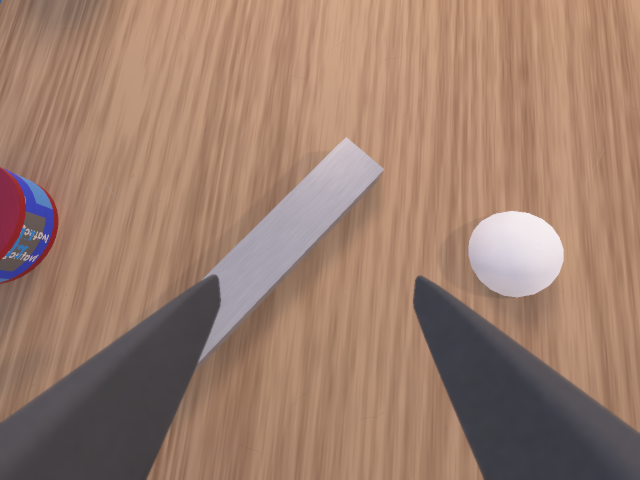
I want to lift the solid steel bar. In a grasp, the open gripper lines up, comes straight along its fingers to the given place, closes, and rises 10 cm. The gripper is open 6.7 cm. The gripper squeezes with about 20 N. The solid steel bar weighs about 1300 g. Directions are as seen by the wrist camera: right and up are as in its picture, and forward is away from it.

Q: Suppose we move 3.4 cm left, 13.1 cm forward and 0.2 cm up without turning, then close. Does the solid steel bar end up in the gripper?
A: No

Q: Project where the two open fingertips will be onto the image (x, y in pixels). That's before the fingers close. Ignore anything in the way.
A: (226, 260) and (317, 261)

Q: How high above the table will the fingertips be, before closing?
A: 0.9 cm
